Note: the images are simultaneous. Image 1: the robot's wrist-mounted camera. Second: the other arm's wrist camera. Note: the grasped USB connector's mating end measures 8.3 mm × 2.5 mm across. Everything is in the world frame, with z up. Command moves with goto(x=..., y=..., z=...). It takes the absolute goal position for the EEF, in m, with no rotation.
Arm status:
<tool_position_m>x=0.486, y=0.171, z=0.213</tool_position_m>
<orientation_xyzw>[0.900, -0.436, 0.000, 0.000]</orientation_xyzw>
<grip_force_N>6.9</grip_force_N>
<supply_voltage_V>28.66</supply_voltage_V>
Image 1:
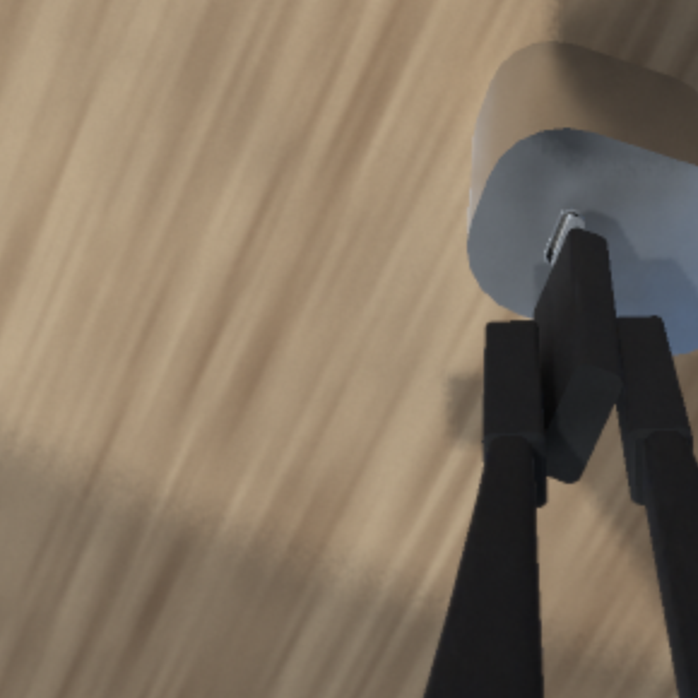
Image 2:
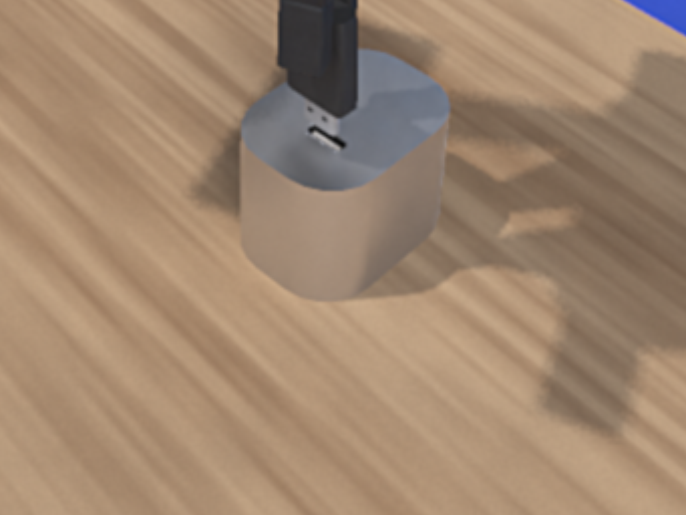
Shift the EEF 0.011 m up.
goto(x=0.486, y=0.171, z=0.224)
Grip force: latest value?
6.9 N
